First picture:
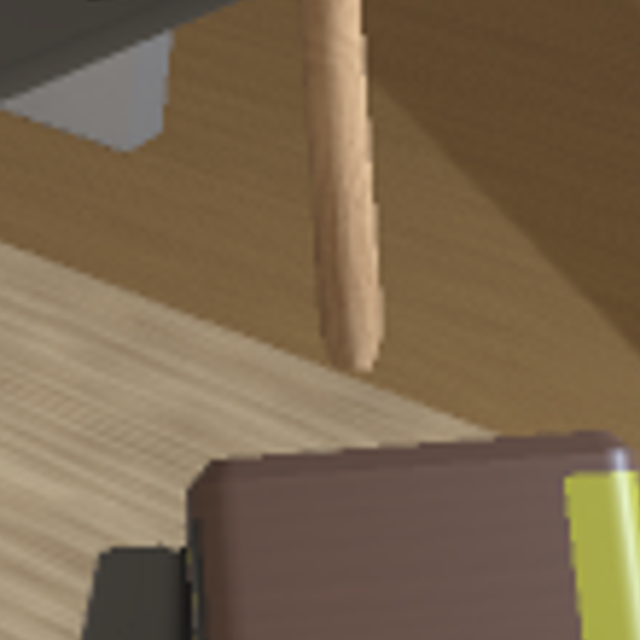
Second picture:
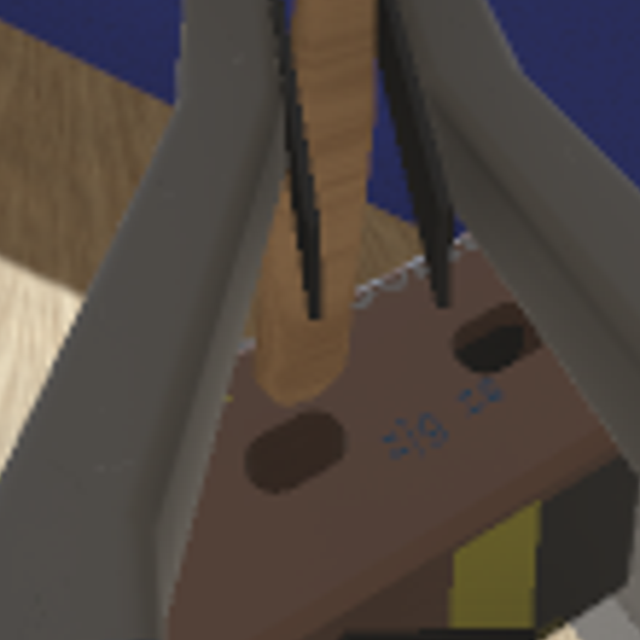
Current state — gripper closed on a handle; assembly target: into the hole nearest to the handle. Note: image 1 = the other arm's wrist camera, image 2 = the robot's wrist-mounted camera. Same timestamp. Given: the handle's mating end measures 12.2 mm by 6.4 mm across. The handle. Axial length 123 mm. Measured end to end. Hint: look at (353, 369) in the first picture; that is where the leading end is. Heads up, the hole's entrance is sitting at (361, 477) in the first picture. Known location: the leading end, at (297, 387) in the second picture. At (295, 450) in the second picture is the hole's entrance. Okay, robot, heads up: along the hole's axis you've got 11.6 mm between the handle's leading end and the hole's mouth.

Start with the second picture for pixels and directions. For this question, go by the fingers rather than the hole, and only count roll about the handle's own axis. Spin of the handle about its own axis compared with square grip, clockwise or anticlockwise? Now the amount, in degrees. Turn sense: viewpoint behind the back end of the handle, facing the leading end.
anticlockwise, 21°
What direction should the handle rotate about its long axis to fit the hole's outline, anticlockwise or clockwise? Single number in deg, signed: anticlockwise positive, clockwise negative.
3
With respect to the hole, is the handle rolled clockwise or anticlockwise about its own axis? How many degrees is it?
clockwise, 3°
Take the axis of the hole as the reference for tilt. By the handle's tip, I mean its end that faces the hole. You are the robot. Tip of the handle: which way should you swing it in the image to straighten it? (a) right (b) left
a
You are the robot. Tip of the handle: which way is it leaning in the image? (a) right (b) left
b
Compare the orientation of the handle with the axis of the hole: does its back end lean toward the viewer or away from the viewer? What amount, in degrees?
away, 4°
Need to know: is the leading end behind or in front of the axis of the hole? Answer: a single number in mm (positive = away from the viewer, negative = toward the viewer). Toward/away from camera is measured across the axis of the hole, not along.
0
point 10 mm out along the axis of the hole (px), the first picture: (353, 384)
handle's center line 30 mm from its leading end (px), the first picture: (335, 97)
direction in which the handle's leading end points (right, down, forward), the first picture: [0.06, 0.99, -0.09]
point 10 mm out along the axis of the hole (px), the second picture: (293, 399)
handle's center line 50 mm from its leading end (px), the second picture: (329, 62)
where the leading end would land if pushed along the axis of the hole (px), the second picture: (300, 447)
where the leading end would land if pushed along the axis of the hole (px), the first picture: (363, 476)
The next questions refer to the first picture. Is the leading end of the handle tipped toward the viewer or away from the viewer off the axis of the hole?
away
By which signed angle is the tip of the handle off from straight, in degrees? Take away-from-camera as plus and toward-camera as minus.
+7°
